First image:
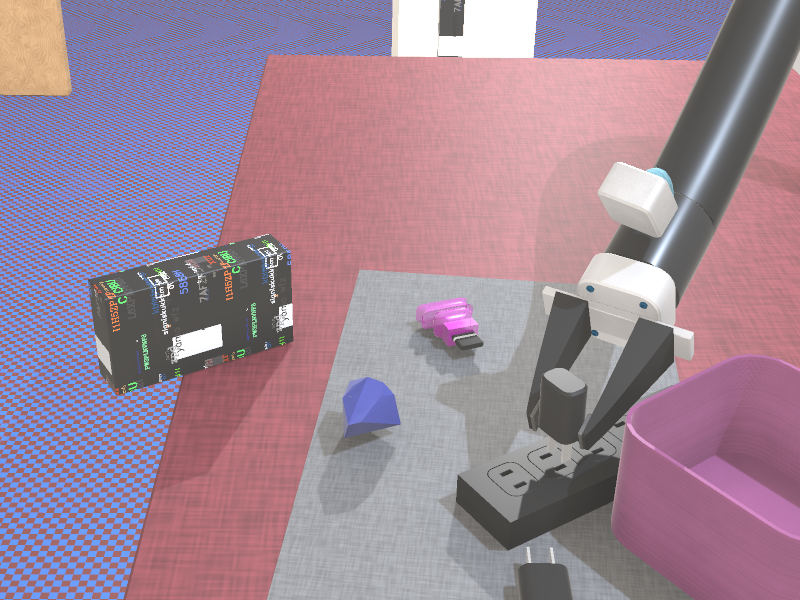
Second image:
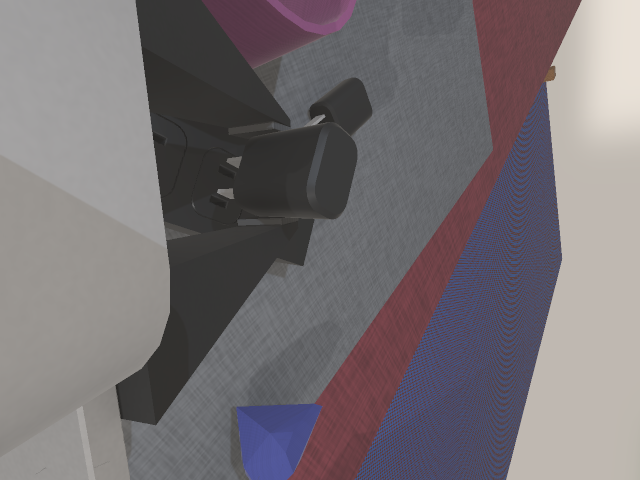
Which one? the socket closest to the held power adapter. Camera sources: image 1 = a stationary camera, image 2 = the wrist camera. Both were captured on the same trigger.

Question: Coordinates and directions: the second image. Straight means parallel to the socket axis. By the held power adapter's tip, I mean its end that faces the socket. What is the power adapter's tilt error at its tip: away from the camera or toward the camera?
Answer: The tip is off by 2° toward the camera.
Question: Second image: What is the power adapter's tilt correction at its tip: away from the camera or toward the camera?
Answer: The tip needs 2° away from the camera.
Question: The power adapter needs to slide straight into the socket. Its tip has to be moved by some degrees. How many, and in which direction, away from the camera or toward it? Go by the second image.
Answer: 2 degrees, away from the camera.
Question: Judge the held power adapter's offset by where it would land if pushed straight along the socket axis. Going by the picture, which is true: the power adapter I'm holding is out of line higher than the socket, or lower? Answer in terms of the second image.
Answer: higher
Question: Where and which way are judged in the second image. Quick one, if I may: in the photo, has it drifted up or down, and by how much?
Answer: Up, 3 mm
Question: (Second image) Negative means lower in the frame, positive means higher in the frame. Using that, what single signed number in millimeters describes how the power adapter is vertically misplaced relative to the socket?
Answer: +3 mm
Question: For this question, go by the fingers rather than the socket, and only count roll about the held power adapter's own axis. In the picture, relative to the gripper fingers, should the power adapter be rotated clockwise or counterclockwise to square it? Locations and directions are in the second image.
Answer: It should be rotated counterclockwise.
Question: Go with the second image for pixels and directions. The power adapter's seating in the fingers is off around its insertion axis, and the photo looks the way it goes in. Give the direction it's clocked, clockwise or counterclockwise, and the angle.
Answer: clockwise, 25°
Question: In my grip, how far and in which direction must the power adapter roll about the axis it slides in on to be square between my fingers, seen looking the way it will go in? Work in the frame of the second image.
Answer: 25° counterclockwise
